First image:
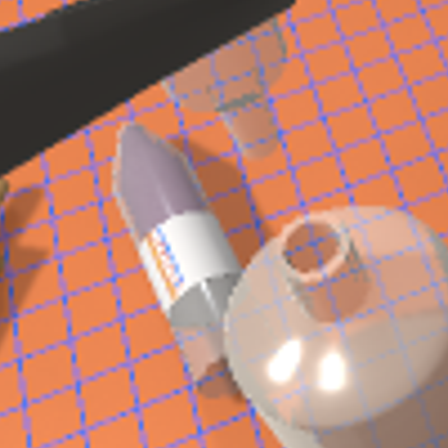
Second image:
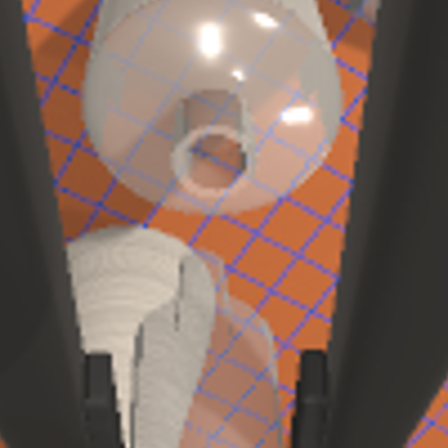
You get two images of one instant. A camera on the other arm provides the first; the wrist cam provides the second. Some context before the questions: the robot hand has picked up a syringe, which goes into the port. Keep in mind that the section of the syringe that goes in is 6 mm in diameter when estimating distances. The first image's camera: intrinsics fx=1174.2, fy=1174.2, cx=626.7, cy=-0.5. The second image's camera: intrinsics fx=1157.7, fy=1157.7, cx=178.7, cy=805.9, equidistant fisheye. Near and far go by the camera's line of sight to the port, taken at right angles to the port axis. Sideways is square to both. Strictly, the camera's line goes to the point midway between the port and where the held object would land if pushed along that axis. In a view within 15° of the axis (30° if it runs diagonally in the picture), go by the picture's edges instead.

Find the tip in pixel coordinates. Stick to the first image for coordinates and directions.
(259, 143)

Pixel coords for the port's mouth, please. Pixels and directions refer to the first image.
(311, 246)

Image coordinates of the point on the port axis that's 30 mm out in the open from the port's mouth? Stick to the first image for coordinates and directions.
(253, 133)

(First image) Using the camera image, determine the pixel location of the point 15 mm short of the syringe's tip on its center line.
(227, 68)

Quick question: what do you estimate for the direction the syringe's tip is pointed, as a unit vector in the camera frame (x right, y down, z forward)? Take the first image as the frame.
[0.01, 0.67, 0.74]

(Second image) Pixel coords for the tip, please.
(201, 266)

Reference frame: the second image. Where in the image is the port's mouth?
(214, 162)

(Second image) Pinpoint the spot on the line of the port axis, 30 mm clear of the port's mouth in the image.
(219, 271)

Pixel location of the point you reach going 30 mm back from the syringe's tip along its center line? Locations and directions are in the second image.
(206, 441)

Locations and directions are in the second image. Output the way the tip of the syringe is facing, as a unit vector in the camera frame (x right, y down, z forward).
[0.00, -0.86, 0.51]

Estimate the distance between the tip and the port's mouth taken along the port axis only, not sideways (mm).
30.1 mm

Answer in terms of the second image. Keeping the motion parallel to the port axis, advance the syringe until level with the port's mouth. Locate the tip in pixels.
(200, 157)

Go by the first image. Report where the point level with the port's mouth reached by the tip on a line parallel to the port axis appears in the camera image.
(317, 256)

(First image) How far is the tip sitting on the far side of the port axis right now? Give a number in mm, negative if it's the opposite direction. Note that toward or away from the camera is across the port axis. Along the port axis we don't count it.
-2.0

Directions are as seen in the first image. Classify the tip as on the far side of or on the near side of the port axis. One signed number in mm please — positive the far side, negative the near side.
-2.0

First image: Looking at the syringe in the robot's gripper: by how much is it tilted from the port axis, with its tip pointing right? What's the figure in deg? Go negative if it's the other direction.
-2

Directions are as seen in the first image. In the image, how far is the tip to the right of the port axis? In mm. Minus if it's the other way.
0.1

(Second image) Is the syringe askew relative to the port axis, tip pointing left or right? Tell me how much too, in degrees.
0°
